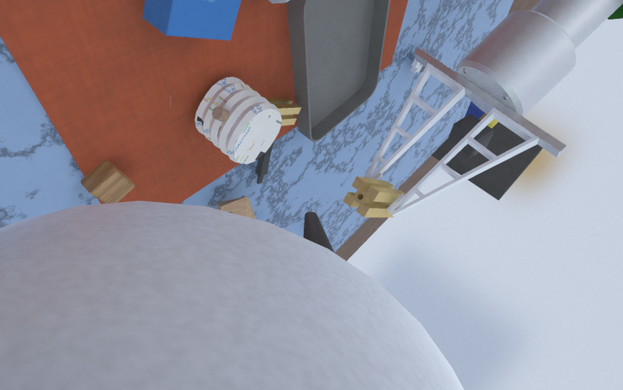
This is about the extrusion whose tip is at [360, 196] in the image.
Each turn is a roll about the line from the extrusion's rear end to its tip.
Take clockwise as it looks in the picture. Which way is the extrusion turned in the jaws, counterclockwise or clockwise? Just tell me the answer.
Counterclockwise
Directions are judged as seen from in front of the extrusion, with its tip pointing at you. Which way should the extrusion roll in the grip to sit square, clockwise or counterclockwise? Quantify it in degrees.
Clockwise, 8 degrees
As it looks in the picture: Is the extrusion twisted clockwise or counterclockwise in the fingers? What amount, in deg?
Counterclockwise, 8 degrees
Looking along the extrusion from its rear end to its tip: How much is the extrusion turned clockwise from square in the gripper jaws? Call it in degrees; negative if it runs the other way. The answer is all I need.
8
